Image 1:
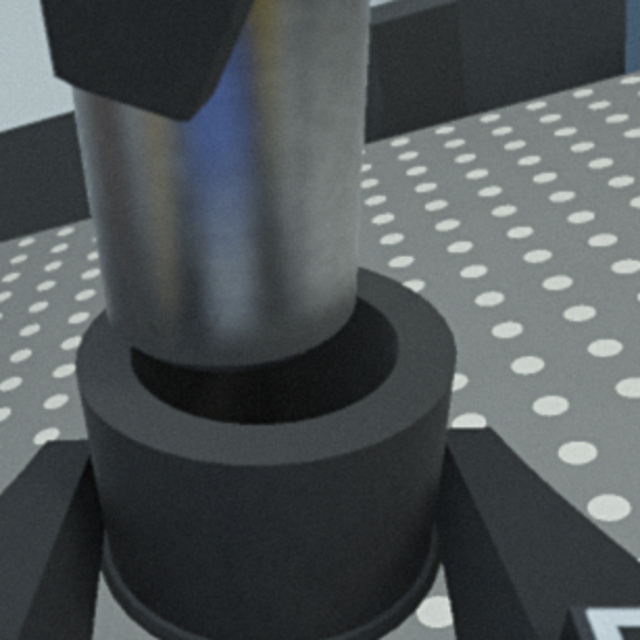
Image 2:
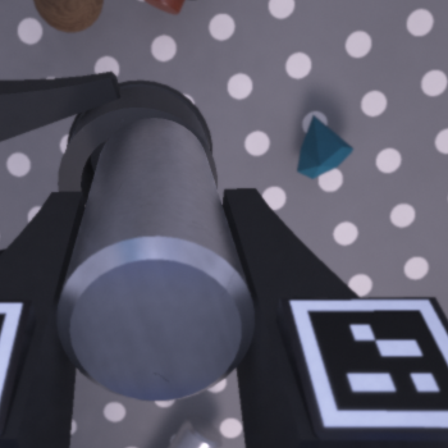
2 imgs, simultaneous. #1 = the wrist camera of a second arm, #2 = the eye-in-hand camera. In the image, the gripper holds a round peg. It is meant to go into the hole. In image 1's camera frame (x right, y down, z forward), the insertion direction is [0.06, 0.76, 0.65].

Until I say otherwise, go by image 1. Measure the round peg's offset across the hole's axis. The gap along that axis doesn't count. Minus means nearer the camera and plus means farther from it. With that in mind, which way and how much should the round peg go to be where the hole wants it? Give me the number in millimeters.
-5 mm
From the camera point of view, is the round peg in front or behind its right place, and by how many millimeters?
Behind, 5 mm
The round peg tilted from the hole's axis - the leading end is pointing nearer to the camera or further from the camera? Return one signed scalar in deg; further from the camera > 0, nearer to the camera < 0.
0
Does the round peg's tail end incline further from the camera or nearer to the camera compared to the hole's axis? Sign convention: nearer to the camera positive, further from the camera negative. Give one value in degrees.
0
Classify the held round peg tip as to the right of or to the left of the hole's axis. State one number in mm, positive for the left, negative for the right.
3
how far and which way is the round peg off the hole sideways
3 mm left
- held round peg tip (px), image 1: (231, 313)
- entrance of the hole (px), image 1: (263, 343)
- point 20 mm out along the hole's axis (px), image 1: (257, 147)
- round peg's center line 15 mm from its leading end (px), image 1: (223, 174)
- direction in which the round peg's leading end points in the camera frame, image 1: [0.06, 0.76, 0.65]
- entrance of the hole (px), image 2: (137, 186)
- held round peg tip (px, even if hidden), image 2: (152, 169)
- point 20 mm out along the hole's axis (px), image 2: (135, 221)
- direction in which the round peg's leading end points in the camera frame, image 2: [0.04, -0.41, 0.91]
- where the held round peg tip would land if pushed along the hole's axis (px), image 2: (152, 168)
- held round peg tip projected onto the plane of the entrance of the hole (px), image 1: (231, 320)
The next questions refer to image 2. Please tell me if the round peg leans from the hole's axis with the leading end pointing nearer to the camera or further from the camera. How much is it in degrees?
0 deg
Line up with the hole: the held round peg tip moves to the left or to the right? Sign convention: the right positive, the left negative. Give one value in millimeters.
-4
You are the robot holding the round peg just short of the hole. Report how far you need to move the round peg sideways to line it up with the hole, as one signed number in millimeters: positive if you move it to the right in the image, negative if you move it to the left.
-4 mm
